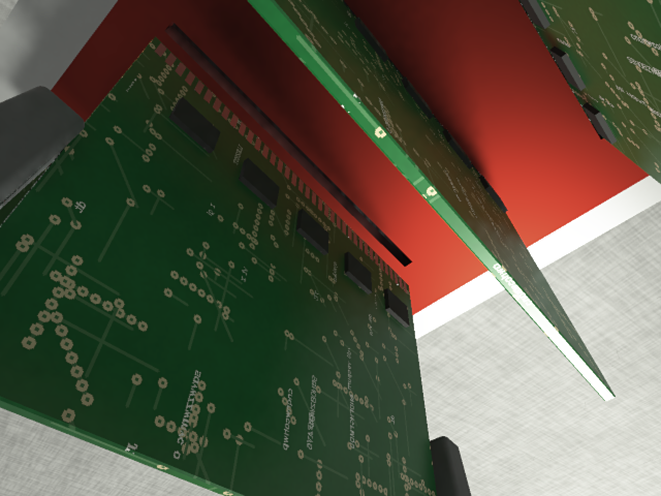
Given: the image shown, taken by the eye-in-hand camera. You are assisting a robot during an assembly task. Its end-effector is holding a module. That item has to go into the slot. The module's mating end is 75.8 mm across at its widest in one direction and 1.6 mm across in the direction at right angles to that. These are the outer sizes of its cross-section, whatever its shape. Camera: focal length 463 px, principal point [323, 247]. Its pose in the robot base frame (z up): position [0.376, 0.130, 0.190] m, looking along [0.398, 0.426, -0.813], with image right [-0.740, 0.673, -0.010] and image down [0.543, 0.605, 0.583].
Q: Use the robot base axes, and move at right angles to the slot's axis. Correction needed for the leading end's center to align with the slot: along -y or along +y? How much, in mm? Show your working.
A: Move right ≈ 0.0 mm, along [-0.67, 0.74, 0.00]
Move to the far side ≈ 0.0 mm, along [0.74, 0.67, 0.00]
y: 0.0 × 0.74 + 0.0 × 0.67 = 0.0 mm
=> 0.0 mm

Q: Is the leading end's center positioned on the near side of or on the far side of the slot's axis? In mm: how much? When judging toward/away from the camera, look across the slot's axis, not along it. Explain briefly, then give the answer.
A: Leading end at [305, 188], slot at [307, 164]
Gap along the axis ≈ 11.3 mm
Pushed straight in, it lands at [307, 164]
Its miss has a component of 0.0 px to the far side
Scale that way ≈ 4.08 px/mm
Offset = 0.0 / 4.08 = 0.0 mm
=> 0.0 mm

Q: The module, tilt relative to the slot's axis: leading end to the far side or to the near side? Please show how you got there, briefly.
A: Leading end at [305, 188]
50 mm back along its center line: [281, 423]
If it were straight, that would be at [288, 392]
The difference has a component of 35.4 px to the far side
At about 4.98 px/mm, that's 35.4 / 4.98 = 7.1 mm
Its tail end leans asin(7.1 / 50) = 8° that way, so its leading end points to the near side
=> Near side

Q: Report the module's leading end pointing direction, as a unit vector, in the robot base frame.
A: [-0.11, -0.09, -0.99]

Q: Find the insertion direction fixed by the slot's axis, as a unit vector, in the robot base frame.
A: [0.00, 0.00, -1.00]

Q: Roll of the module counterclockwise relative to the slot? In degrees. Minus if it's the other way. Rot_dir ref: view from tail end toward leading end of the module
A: -3

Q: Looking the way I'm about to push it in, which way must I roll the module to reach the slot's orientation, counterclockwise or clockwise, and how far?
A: Counterclockwise, 3°.

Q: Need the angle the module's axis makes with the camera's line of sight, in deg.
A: 37°

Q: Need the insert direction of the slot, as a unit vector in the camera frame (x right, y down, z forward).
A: [0.01, -0.58, 0.81]

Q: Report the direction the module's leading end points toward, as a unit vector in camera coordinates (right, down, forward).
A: [0.03, -0.69, 0.72]

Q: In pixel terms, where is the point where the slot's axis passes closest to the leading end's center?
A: [305, 187]
